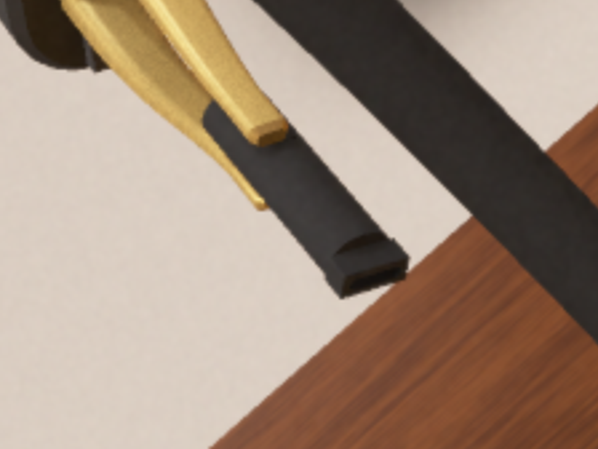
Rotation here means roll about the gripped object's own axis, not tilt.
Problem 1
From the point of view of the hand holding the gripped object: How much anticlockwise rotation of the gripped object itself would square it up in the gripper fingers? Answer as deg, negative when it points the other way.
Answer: -9

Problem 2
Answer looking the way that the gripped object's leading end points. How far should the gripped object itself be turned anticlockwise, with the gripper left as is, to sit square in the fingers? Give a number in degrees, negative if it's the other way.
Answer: -9

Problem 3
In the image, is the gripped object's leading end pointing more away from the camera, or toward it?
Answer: toward

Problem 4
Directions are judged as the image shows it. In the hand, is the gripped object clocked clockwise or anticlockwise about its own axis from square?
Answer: clockwise
